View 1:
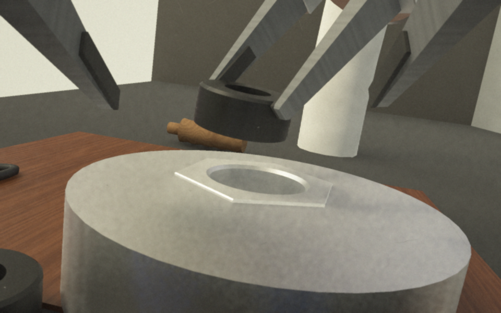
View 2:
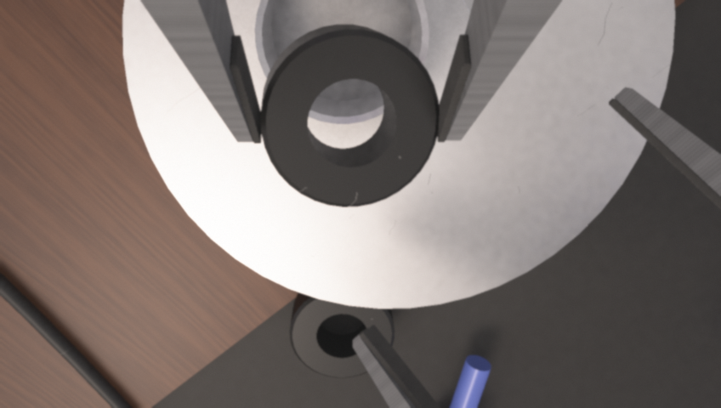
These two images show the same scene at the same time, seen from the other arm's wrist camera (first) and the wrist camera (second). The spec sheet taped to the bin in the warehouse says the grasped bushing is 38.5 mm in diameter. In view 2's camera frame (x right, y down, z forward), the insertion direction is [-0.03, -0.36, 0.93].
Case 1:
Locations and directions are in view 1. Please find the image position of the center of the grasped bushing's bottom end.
(240, 127)
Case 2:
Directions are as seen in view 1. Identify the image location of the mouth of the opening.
(258, 177)
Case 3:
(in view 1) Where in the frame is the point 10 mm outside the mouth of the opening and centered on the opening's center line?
(261, 155)
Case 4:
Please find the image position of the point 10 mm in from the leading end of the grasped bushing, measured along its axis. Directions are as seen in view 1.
(245, 103)
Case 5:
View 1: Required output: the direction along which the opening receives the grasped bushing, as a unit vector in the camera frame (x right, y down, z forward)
[-0.14, 0.97, 0.20]
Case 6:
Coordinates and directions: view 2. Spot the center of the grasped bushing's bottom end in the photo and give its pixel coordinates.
(344, 109)
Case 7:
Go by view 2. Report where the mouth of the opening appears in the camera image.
(342, 38)
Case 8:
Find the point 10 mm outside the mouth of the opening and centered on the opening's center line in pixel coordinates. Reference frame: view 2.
(342, 42)
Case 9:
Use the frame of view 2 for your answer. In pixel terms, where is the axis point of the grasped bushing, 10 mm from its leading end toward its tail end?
(349, 118)
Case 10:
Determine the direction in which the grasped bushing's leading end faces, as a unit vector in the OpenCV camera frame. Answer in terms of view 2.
[-0.13, -0.36, 0.92]
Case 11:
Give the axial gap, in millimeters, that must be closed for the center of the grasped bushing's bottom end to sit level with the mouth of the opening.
22.3 mm
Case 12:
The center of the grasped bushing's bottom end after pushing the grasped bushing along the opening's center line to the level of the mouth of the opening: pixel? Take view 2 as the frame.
(343, 92)
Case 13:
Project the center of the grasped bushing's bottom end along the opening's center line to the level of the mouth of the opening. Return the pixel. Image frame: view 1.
(233, 180)
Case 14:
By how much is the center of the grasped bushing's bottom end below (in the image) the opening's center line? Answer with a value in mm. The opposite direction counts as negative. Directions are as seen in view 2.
+14.1
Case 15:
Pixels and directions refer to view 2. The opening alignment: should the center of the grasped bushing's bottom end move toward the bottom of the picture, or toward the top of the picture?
Up
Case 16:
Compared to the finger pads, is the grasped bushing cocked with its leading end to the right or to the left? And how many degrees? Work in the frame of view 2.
Left, 6.2°
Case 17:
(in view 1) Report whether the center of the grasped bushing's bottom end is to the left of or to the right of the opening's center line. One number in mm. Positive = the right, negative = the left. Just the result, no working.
-10.3
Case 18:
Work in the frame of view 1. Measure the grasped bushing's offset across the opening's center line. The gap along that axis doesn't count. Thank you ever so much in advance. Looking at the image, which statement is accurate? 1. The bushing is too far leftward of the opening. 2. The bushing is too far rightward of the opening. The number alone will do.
1
